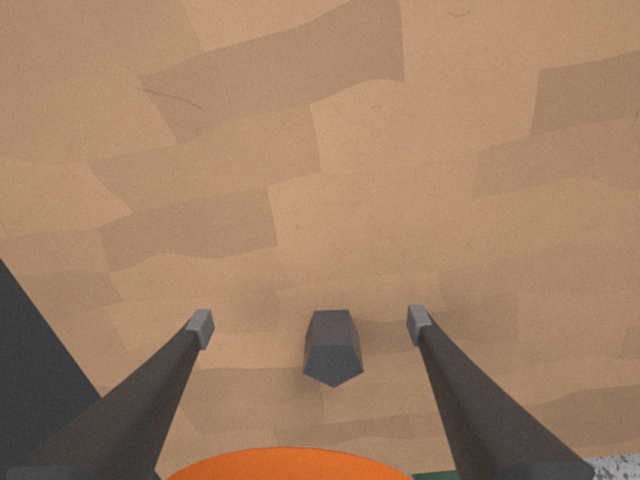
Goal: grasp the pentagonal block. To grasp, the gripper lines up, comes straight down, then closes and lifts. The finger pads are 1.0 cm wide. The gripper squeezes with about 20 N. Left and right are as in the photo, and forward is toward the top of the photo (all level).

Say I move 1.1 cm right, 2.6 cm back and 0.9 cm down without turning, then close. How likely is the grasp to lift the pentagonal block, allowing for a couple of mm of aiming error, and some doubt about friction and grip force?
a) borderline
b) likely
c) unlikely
a

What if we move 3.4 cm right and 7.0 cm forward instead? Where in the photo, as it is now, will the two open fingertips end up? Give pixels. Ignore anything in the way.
(272, 178) and (517, 171)
